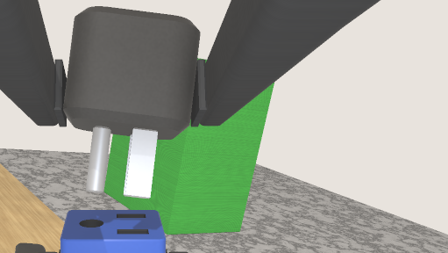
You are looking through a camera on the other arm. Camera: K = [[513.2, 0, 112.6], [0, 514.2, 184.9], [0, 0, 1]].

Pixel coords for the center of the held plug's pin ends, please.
(116, 195)
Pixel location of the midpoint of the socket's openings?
(113, 223)
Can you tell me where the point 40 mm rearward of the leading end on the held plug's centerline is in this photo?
(134, 45)
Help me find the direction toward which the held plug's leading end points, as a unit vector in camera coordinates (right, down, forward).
[-0.12, 0.99, -0.02]
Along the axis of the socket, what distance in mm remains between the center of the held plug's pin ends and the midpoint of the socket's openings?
8.6 mm
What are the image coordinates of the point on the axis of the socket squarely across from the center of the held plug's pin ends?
(113, 192)
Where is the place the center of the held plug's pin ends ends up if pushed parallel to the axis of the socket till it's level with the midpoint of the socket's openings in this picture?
(116, 225)
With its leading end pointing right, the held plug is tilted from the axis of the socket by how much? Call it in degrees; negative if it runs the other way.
-7
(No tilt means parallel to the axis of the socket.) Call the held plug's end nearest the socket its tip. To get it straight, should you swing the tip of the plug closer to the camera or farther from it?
farther
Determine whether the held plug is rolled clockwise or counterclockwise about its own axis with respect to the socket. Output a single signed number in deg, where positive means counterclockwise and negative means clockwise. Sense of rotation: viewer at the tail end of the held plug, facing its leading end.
0
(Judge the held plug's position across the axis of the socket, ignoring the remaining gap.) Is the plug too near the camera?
Yes
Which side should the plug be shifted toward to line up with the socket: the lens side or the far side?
the far side
